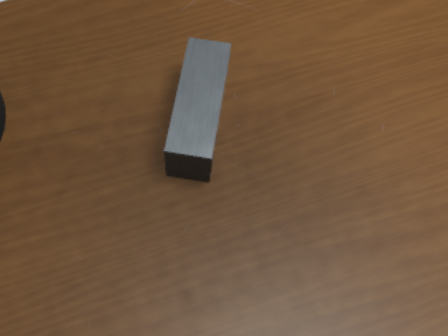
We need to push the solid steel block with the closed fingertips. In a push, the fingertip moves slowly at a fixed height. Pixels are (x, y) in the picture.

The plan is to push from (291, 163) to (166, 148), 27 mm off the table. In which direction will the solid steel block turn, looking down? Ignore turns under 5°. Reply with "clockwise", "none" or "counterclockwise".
clockwise
